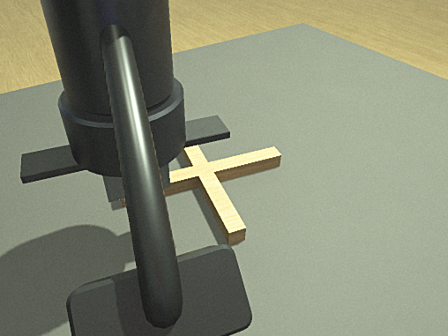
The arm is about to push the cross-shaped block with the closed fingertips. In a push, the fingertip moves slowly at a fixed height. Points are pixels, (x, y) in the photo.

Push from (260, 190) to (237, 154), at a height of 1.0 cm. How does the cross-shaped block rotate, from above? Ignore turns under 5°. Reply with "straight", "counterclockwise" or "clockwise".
counterclockwise
